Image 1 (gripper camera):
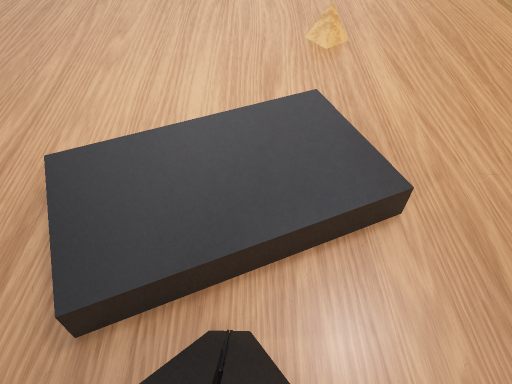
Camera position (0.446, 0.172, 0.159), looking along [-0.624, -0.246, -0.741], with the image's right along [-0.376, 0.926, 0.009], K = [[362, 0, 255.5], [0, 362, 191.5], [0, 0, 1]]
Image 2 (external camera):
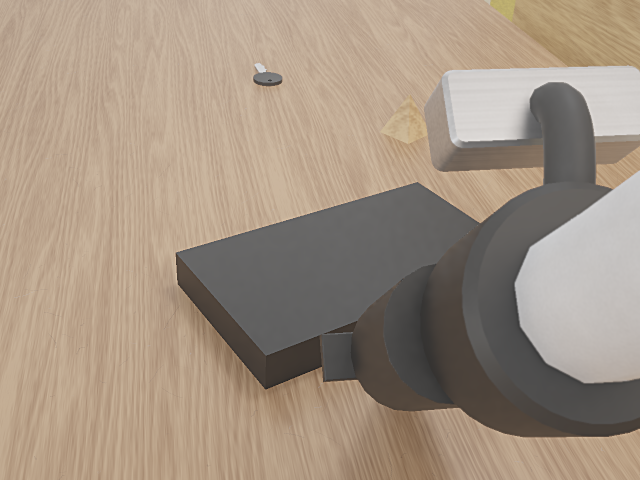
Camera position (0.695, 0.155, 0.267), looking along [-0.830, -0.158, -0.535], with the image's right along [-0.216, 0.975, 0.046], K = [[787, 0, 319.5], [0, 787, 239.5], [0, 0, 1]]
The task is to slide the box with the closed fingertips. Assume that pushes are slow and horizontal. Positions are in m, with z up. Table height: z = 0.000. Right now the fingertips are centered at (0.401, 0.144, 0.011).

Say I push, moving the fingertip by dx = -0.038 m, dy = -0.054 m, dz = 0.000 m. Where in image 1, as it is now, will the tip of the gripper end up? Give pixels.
(164, 229)

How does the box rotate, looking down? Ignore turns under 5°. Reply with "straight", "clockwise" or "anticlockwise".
clockwise

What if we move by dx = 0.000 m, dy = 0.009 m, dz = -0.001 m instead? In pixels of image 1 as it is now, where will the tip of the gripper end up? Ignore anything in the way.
(249, 351)
